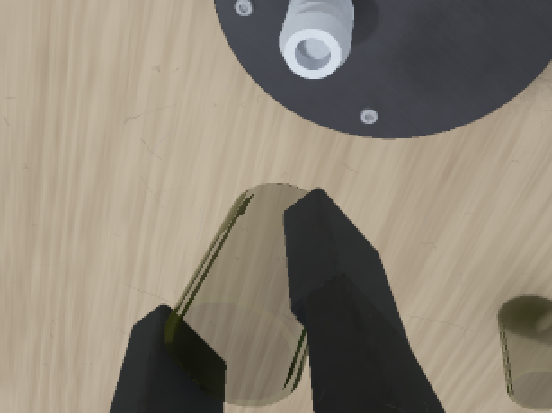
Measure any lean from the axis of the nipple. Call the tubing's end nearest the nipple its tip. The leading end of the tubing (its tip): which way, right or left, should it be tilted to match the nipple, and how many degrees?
Left, 7.4°
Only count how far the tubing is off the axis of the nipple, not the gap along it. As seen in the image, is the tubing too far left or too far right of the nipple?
Too far right
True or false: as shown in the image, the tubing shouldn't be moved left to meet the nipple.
False
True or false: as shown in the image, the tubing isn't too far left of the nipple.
True
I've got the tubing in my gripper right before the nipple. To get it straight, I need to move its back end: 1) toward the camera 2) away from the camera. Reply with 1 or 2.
2
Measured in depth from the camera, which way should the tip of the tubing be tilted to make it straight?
Toward the camera
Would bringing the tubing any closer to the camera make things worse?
No
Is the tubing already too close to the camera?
No
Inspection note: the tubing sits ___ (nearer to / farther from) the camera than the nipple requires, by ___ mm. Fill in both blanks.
Farther from, 2 mm
